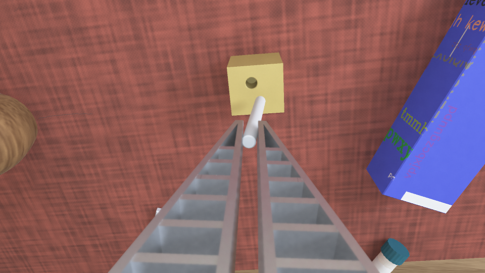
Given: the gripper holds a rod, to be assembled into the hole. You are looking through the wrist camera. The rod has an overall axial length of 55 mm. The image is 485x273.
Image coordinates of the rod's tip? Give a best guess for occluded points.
(260, 100)
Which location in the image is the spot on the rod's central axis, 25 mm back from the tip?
(255, 116)
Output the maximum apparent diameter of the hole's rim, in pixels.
12
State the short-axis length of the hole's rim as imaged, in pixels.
11
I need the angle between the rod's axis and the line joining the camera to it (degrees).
17.7
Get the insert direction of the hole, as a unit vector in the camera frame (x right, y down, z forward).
[0.04, -0.43, 0.90]
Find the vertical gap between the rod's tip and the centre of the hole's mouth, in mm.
6.5
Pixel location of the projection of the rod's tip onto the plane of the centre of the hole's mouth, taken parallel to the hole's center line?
(260, 97)
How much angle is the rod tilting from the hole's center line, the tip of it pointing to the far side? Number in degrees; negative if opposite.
+1.9
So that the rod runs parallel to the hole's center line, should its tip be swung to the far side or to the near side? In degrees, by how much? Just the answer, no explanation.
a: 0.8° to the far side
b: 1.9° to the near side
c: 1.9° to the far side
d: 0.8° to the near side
b
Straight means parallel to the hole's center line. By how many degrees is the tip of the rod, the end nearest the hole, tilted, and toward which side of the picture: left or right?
5.8° to the right
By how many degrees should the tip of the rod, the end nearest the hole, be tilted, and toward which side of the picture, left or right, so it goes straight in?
5.8° to the left
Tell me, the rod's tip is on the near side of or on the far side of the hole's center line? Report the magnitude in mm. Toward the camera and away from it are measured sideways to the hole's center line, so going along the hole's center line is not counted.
8.1 mm to the far side
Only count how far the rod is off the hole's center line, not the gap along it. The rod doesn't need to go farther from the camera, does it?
No, it doesn't.
